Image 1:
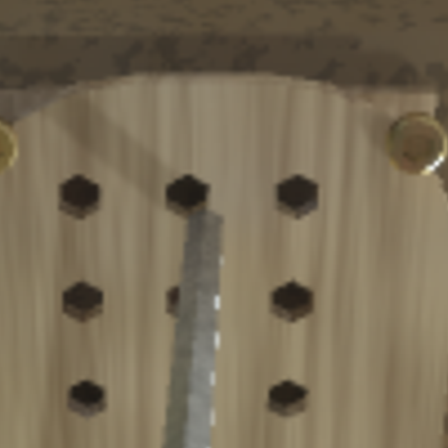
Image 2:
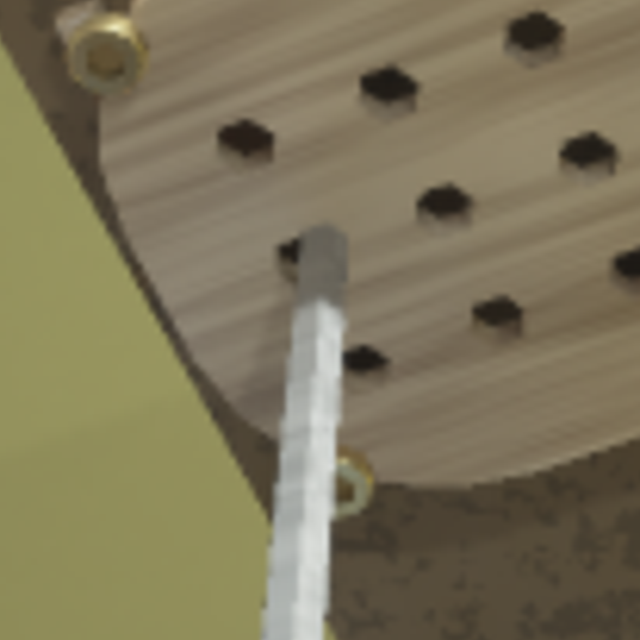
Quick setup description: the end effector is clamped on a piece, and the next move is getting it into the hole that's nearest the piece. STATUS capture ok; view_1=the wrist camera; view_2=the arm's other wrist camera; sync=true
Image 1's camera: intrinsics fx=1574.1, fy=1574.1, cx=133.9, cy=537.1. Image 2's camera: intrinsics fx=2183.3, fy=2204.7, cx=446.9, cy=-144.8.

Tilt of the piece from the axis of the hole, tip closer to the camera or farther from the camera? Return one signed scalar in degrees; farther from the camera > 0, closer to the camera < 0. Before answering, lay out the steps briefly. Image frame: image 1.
If it were straight, the piece would be seen about 23° from end-on
It's seen about 22° from end-on
Its tail end leans 23 - 22 = 1° closer to the camera, so its tip points farther from the camera
Answer: 1
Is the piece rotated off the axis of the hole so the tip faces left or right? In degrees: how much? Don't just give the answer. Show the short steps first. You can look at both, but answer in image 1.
Tip at (205, 225)
30 mm back along its center line: (193, 369)
If it were straight, that would be at (208, 379)
The difference has a component of 14.7 px left
At about 12.68 px/mm, that's 14.7 / 12.68 = 1.2 mm
Its tail end leans asin(1.2 / 30) = 2° that way, so its tip points right
Answer: Right, 2°
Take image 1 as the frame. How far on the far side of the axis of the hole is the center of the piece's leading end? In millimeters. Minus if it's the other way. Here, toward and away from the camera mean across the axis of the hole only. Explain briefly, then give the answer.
Image 1: tip at (205, 225), hole at (187, 197)
Image 2: tip at (324, 242), hole at (304, 261)
Let g be the gap along the axis, d the offset away from image 1's camera, and s the offset to the right in image 1
s ≈ 1.6 mm
In image 1 it looks 2.7 mm out along the axis: 0.38 g + 0.92 d - 0.01 s = 2.7
In image 2 it looks -1.4 mm out along the axis: 0.57 g - 0.4 d - 0.72 s = -1.4
Solving: g = 1.3 mm, d = 2.4 mm
Answer: 2.4
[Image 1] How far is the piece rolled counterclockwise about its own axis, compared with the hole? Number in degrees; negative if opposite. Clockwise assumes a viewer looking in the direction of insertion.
0
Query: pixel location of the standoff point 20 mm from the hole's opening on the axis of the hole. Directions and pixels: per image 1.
(187, 289)
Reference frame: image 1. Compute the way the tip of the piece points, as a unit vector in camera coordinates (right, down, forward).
[0.07, -0.54, 0.84]
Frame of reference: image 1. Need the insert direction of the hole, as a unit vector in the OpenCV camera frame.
[0.03, -0.57, 0.82]
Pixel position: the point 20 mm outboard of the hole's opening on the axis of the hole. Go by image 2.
(289, 443)
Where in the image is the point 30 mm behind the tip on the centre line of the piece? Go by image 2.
(299, 555)
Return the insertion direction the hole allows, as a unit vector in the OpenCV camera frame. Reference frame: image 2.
[-0.01, -0.41, 0.91]
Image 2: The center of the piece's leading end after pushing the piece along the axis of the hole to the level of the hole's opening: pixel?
(325, 232)
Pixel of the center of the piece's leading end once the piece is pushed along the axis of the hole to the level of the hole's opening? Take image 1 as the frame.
(205, 220)
